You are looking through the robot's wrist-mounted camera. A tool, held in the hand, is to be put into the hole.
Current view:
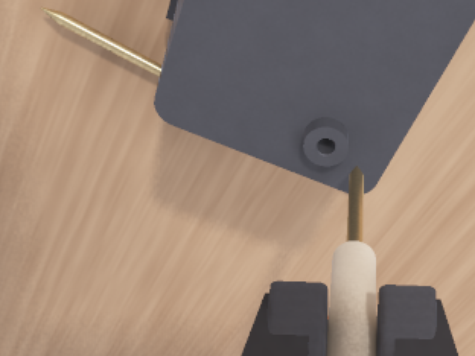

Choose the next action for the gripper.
Swing the tool's back end 10° away from the viewer, pivoting on its tip. Move the tool 0.0063 m to the left and 0.0045 m toward the viewer. Then slide it straight in.
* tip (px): [356, 166]
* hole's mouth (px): [326, 147]
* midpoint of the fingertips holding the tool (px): [352, 323]

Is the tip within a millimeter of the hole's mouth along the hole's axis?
yes
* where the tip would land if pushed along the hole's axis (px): [356, 166]
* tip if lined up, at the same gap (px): [326, 147]
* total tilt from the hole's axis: 10°
